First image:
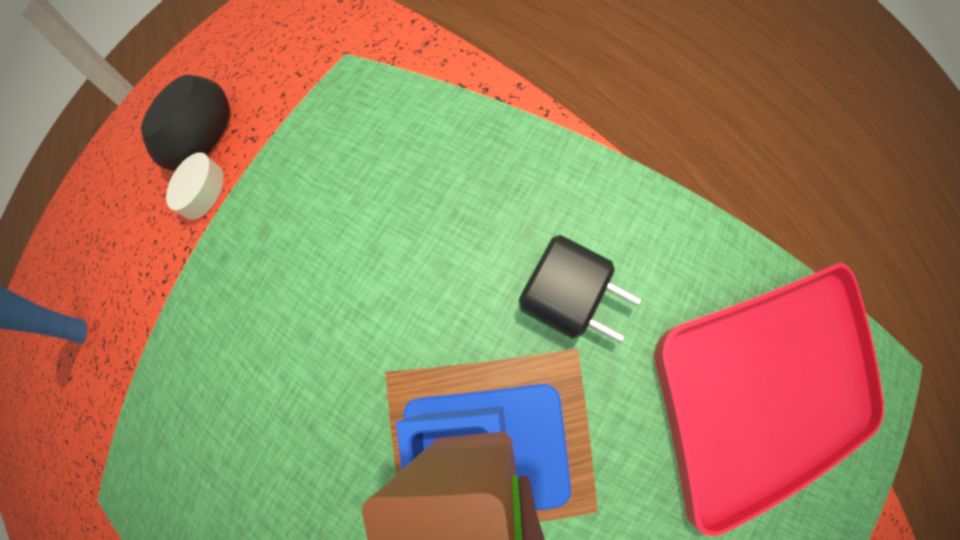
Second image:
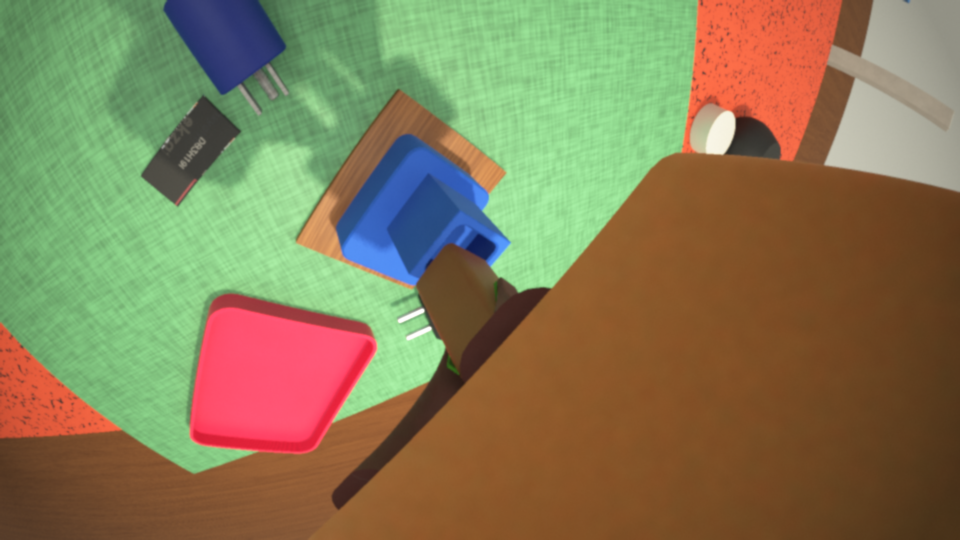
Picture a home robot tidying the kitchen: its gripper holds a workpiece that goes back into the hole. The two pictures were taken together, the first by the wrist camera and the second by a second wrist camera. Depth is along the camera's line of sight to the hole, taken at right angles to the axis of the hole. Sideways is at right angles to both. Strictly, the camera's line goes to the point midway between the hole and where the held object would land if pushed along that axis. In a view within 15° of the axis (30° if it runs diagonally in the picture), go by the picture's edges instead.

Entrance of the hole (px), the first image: [452, 469]
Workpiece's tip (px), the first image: [475, 472]
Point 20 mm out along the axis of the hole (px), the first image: [439, 485]
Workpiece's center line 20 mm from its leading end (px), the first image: [466, 495]
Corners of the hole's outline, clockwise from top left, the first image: [409, 433], [487, 427], [496, 502], [418, 506]
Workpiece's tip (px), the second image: [452, 275]
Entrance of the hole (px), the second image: [462, 258]
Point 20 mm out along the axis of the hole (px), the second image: [484, 288]
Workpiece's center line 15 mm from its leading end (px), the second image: [466, 297]
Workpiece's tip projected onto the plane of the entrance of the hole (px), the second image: [449, 270]
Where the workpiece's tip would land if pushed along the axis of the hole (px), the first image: [476, 470]
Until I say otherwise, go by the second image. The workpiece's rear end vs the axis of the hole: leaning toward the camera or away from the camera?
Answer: Toward
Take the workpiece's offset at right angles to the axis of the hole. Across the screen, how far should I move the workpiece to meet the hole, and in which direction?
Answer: 7 mm to the right
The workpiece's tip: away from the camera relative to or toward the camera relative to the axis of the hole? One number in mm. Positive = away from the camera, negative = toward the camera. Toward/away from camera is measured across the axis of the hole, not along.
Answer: 2
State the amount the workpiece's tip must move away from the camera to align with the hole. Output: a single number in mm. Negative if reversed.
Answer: -2
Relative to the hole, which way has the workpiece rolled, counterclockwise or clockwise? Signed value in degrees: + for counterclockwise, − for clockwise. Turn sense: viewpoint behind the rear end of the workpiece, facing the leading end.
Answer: 0.7
